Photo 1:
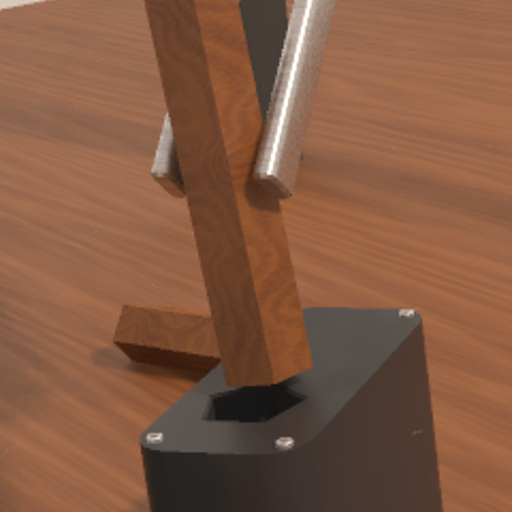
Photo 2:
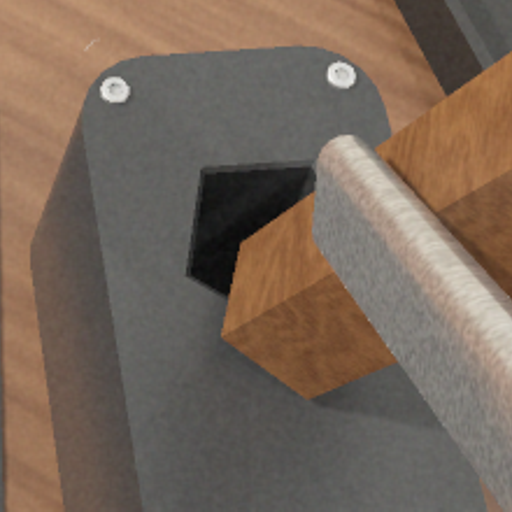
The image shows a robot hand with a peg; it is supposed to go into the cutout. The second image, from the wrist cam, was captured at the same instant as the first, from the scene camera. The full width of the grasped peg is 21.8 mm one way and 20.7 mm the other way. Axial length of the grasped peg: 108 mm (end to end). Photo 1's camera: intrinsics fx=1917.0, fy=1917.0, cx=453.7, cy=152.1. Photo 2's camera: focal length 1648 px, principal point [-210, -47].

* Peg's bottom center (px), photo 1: [268, 373]
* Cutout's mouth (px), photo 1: [251, 403]
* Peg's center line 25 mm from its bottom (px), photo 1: [248, 277]
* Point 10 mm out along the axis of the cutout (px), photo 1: [246, 364]
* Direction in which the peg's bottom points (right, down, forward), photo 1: [0.19, 0.97, 0.15]
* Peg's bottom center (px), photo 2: [296, 312]
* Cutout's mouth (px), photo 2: [274, 239]
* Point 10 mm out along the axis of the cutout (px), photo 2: [292, 216]
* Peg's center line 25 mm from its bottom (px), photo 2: [376, 269]
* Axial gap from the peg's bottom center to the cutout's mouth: 3 mm
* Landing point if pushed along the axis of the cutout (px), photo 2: [290, 318]
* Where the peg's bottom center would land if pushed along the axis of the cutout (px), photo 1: [269, 385]

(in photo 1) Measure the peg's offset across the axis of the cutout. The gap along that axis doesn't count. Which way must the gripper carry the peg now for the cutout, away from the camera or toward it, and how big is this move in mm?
Toward the camera, 10 mm.

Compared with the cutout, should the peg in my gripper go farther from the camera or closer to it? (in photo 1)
It should go closer to the camera.

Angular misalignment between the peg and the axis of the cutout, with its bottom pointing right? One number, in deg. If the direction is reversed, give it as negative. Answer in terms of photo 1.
4

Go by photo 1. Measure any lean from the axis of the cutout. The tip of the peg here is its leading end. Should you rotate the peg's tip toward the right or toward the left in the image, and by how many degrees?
Toward the left, 4°

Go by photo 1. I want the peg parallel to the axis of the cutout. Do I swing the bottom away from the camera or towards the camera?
Away

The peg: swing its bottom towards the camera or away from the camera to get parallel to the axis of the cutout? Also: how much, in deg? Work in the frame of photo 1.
6 deg away

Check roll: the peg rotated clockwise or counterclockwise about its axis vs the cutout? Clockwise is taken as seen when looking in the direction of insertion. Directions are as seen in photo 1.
Clockwise

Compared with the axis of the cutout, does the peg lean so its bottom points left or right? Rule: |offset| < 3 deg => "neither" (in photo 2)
Left

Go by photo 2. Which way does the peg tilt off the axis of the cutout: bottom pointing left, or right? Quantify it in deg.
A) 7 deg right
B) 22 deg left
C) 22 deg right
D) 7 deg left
D

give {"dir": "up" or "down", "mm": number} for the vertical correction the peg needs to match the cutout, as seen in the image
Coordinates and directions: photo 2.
{"dir": "up", "mm": 11}
